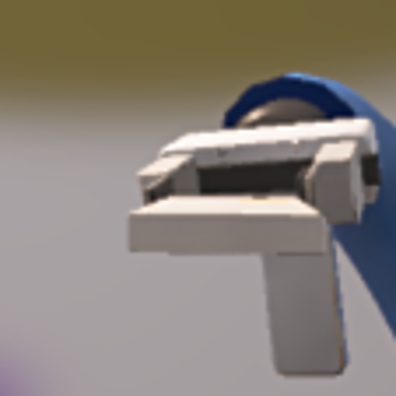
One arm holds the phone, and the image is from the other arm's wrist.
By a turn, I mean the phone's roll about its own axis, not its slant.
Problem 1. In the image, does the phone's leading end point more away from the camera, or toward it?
toward
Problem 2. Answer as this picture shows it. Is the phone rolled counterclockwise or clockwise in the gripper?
clockwise
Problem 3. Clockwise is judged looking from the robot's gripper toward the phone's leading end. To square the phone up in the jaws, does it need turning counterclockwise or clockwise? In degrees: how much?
4.0° clockwise
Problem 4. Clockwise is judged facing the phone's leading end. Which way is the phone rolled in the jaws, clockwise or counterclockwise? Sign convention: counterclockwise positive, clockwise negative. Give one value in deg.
-4.0
